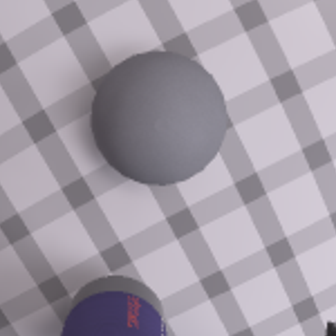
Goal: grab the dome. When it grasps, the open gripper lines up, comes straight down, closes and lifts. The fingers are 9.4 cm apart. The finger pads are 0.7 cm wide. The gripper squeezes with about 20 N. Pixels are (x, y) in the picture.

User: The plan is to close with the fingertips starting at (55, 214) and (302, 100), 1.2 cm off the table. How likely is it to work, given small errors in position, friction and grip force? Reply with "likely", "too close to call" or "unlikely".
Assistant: unlikely
